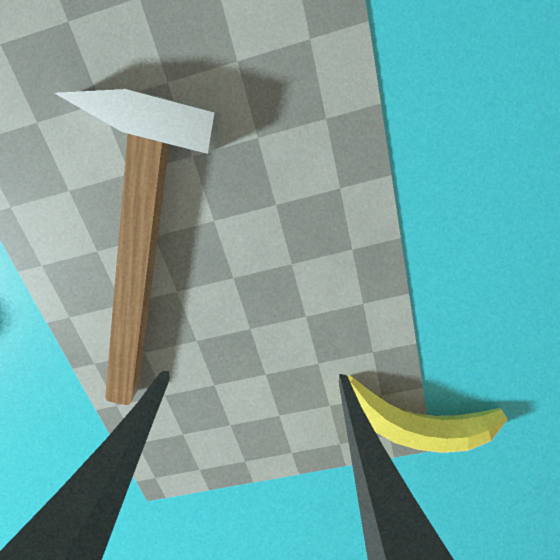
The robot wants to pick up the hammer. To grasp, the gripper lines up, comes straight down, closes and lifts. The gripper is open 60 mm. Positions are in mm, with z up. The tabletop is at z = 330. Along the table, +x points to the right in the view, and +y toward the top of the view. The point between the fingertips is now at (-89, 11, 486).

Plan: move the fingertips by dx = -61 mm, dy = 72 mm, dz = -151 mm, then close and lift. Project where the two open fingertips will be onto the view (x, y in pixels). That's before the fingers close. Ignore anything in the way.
(128, 136) and (221, 137)

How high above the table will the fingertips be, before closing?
6 mm

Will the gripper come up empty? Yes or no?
No

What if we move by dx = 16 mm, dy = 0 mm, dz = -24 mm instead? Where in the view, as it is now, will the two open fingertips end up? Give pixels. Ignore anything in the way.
(224, 339) and (370, 341)

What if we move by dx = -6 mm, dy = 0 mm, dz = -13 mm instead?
(164, 353) and (320, 356)

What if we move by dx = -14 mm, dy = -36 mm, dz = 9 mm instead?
(137, 469) and (298, 472)

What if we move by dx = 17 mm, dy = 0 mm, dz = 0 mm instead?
(216, 375) and (386, 378)
